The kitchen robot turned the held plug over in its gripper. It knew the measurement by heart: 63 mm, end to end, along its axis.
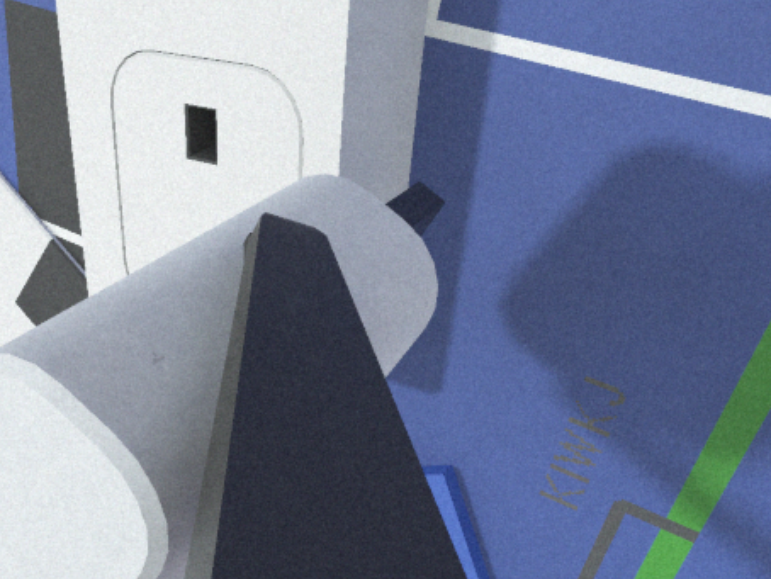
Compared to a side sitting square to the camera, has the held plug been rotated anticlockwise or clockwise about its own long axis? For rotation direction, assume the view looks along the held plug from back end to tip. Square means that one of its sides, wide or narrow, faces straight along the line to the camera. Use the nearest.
Anticlockwise
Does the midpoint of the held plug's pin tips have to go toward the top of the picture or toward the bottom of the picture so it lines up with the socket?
Up
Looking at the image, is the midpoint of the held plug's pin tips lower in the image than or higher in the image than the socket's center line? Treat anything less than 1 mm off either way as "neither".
Lower
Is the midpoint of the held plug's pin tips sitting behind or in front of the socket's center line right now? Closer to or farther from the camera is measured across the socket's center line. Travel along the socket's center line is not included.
In front
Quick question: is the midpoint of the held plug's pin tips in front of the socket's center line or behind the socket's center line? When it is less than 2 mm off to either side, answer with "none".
In front
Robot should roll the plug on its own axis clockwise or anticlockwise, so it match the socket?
anticlockwise
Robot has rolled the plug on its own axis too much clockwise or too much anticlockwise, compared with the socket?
clockwise
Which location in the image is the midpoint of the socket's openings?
[203, 206]
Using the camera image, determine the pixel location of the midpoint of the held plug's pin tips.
[375, 275]
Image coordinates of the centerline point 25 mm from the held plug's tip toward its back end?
[270, 356]
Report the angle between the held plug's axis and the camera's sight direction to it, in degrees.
35
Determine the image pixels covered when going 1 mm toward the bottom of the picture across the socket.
6.6
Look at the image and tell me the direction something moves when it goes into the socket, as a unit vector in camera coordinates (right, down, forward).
[0.59, -0.48, 0.65]
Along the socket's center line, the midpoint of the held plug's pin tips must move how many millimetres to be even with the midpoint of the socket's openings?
8.6 mm
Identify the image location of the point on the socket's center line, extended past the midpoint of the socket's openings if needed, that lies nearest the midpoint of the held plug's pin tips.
[168, 224]
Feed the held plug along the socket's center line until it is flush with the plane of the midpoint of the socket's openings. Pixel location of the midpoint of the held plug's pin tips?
[405, 252]
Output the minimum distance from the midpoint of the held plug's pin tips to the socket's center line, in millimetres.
34.0
